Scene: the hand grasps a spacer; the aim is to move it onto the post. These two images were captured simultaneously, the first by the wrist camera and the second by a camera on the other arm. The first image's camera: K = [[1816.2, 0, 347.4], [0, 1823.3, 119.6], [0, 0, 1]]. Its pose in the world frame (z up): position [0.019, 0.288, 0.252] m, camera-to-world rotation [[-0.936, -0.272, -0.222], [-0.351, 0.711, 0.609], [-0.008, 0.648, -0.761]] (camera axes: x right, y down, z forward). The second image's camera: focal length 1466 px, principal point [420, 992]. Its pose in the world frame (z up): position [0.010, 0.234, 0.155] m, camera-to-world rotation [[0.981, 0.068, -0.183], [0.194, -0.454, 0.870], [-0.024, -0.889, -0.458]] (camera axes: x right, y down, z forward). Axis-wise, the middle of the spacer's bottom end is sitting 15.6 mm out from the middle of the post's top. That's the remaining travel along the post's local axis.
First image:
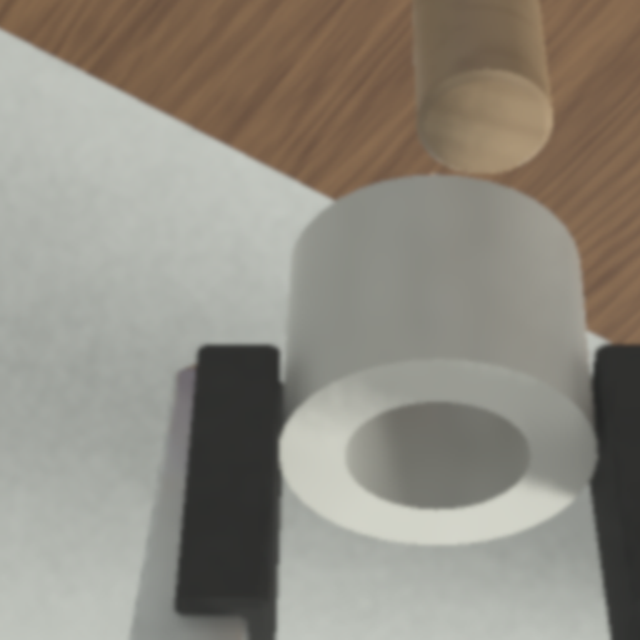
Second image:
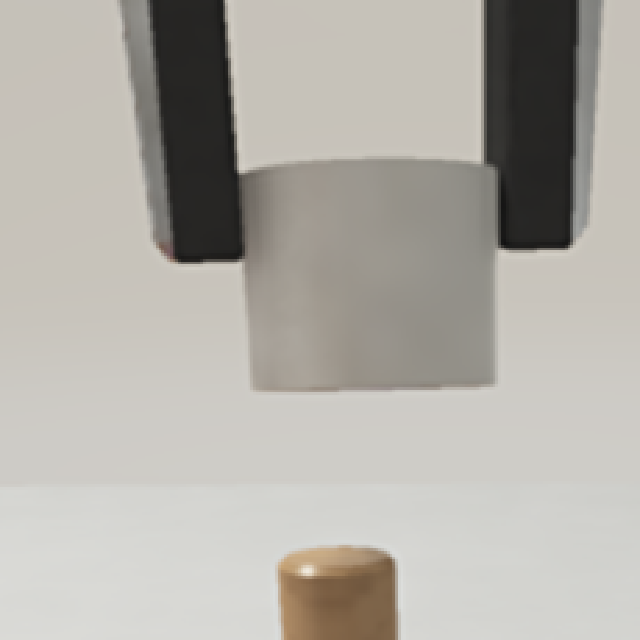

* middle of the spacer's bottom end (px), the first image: [434, 272]
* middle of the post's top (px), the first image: [484, 128]
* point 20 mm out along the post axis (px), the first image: [496, 285]
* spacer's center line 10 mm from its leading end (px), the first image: [435, 365]
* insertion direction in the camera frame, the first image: [0.01, -0.65, 0.76]
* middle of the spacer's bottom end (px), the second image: [374, 389]
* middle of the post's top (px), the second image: [336, 556]
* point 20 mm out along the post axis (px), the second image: [326, 346]
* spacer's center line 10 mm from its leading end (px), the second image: [370, 280]
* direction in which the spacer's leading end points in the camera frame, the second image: [0.02, 0.92, 0.39]
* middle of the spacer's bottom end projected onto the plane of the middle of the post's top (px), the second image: [380, 548]
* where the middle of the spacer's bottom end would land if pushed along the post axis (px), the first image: [429, 152]
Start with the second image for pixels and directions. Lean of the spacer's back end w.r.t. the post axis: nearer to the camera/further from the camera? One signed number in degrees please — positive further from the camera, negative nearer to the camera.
4
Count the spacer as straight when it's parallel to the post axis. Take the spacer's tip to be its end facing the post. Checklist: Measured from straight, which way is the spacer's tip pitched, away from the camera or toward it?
The tip is pitched 4° toward the camera.
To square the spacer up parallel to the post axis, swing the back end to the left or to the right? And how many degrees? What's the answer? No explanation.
0 deg
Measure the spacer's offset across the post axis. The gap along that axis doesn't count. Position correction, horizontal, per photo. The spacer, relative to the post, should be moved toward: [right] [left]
Left
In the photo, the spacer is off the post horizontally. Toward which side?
The right side
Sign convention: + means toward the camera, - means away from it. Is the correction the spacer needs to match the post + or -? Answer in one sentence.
The correction is +.
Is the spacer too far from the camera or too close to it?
Too far from the camera, by 3.6 mm.
